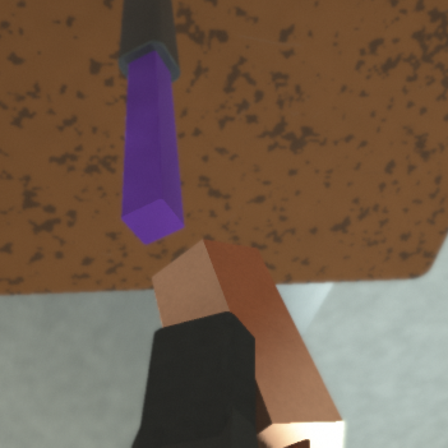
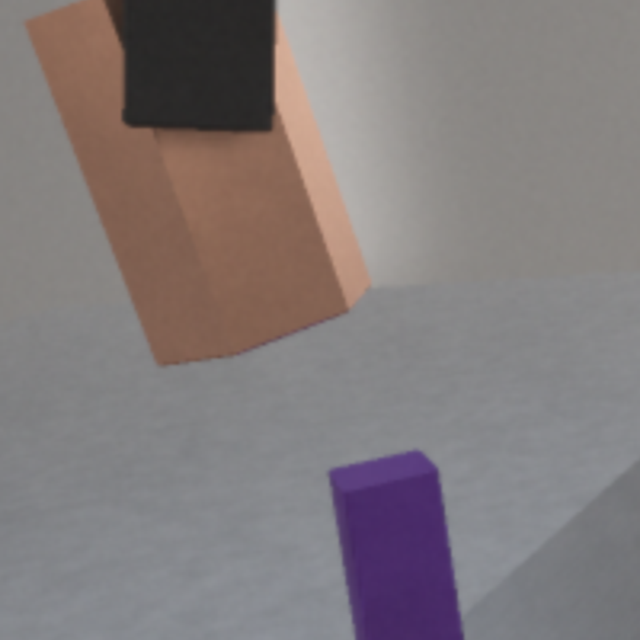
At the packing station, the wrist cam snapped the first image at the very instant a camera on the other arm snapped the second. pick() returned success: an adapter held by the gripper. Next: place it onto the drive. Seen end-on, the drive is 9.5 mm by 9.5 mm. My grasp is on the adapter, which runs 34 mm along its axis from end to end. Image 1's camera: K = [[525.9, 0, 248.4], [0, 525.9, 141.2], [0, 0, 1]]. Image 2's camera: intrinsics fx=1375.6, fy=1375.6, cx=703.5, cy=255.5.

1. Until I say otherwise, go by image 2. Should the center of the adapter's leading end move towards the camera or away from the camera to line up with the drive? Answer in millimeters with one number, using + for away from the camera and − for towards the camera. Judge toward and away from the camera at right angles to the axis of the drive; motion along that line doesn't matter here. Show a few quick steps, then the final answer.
Image 2: leading end at (269, 325), drive at (382, 469)
Image 1: leading end at (208, 283), drive at (153, 222)
Let g be the gap along the axis, d the offset away from image 2's camera, and s the offset to the right in image 2
s ≈ -8.5 mm
In image 2 it looks 16.1 mm out along the axis: 0.96 g + 0.27 d + 0.01 s = 16.1
In image 1 it looks 11.4 mm out along the axis: 0.7 g + 0.66 d + 0.28 s = 11.4
Solving: g = 15.7 mm, d = 4.3 mm
Answer: -4.3
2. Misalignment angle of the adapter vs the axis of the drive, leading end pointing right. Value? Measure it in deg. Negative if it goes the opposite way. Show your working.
Leading end at (269, 325)
10 mm back along its center line: (234, 230)
If it were straight, that would be at (252, 226)
The difference has a component of 18.6 px left
At about 10.69 px/mm, that's 18.6 / 10.69 = 1.7 mm
Its tail end leans asin(1.7 / 10) = 10° that way, so its leading end points right
Answer: 10
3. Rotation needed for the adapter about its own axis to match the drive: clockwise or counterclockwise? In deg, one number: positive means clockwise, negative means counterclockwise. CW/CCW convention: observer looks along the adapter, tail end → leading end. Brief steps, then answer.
Across its leading end, its midline runs from (177, 351) to (361, 298)
Matched to the drive, that would run from (171, 360) to (362, 291)
So it's rolled about 23° clockwise
Answer: -23
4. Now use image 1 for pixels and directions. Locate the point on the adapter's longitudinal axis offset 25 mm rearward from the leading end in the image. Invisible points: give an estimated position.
(252, 407)
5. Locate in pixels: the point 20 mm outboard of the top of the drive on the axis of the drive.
(155, 304)
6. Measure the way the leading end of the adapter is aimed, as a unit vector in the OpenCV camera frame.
[-0.32, -0.50, 0.80]
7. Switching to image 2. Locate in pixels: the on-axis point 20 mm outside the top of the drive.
(351, 273)
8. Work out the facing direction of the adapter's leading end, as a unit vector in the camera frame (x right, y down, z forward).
[0.27, 0.94, 0.21]
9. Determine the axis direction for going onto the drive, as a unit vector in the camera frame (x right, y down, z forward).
[0.11, 0.98, 0.15]
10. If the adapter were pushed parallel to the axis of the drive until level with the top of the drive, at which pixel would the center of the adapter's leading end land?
(294, 474)
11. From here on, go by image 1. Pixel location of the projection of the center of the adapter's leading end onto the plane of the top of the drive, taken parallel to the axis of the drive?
(200, 222)
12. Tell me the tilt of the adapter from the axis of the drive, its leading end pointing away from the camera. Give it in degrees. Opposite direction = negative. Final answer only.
4
